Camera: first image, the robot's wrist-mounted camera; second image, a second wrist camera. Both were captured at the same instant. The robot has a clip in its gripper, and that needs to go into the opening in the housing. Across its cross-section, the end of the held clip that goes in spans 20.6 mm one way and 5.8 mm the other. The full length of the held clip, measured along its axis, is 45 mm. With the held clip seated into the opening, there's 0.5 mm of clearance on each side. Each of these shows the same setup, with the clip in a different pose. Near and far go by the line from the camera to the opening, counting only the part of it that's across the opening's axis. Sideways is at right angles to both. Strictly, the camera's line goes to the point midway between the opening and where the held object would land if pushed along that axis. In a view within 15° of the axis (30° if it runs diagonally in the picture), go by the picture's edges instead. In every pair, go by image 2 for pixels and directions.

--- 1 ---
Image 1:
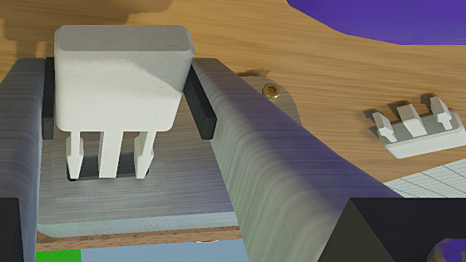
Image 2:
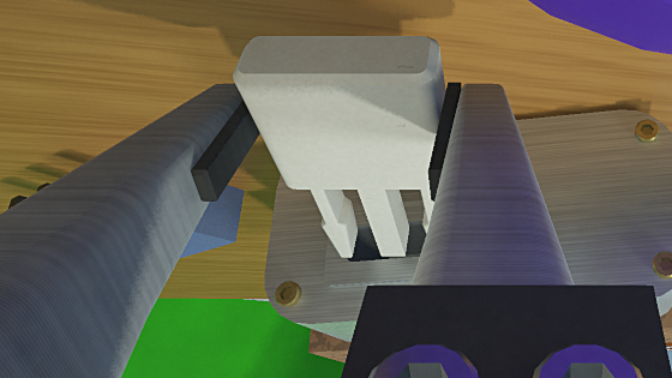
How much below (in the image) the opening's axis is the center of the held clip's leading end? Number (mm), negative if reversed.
1.8

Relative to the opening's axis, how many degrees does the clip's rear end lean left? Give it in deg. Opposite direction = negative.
-7

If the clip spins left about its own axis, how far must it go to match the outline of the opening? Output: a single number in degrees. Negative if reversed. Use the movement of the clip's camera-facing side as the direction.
-2

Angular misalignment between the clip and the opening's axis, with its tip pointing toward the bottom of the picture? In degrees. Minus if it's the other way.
14
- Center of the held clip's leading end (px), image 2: x=396, y=242

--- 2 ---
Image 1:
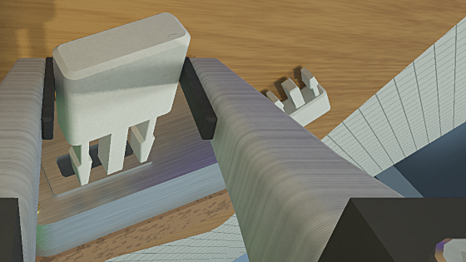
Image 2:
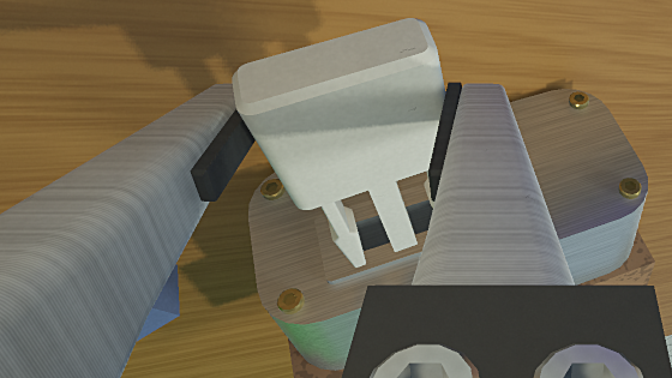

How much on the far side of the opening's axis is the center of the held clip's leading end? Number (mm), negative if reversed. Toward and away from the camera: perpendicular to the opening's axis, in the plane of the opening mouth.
-7.5

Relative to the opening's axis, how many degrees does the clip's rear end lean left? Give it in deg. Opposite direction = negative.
2

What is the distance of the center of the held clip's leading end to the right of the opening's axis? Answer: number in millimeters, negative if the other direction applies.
0.4

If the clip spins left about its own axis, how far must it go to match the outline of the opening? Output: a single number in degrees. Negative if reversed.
1

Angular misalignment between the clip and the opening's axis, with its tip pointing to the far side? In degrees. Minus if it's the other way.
0
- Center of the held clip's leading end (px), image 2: x=402, y=235

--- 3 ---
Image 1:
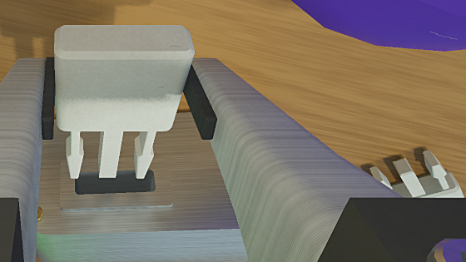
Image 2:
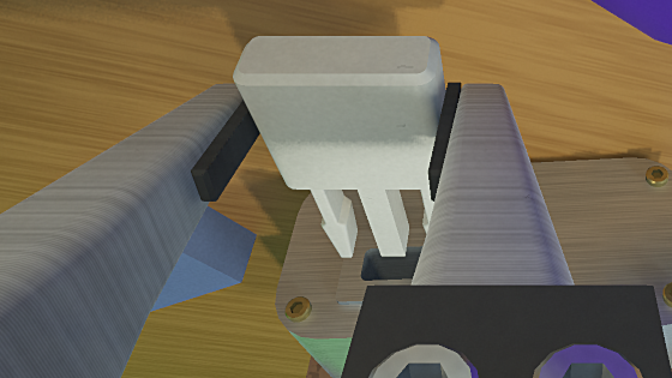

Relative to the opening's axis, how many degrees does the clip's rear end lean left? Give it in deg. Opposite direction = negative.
-4

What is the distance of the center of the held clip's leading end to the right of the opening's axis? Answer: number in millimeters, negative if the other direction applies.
-2.2

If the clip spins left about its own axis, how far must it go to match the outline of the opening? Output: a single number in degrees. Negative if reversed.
0
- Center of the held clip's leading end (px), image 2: x=396, y=242
